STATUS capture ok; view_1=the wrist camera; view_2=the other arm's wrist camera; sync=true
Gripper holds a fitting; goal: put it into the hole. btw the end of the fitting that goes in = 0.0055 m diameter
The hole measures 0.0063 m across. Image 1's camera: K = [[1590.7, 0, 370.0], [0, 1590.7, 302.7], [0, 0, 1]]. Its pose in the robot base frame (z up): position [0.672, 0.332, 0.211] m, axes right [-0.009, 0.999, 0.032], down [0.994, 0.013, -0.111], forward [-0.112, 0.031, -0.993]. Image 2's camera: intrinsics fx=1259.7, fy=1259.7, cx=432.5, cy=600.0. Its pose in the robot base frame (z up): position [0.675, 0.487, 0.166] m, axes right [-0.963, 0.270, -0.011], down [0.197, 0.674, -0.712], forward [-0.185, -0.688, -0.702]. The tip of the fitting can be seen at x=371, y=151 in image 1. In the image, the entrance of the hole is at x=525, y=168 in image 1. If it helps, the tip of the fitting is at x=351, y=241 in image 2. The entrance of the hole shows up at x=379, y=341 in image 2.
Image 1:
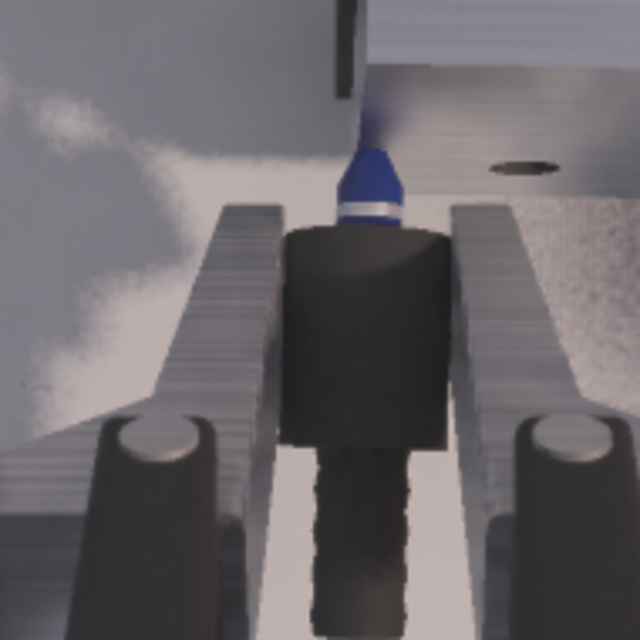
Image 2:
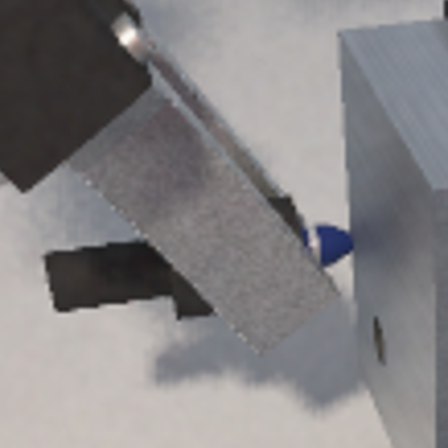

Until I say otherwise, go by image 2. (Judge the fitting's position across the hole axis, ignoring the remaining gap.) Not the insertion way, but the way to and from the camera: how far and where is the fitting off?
8.0 mm too far from the camera
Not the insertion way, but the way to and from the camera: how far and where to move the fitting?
8.0 mm closer to the camera
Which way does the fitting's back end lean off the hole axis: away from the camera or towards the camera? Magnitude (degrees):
away, 1°
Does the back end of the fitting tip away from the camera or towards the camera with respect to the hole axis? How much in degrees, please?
away, 1°
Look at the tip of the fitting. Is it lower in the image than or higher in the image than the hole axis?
higher
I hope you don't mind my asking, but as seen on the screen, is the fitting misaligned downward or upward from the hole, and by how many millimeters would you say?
Upward, 13.1 mm
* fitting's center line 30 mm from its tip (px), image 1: x=361, y=517
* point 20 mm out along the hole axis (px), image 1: x=525, y=397
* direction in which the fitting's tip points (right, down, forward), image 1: [0.03, -0.99, 0.11]
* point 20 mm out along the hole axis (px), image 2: x=226, y=365
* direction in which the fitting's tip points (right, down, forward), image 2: [0.97, -0.18, 0.17]
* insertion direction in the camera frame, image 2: [0.96, -0.20, 0.18]
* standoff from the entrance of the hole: 0.2 mm
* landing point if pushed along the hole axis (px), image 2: x=352, y=241
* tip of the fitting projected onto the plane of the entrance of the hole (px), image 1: x=371, y=149
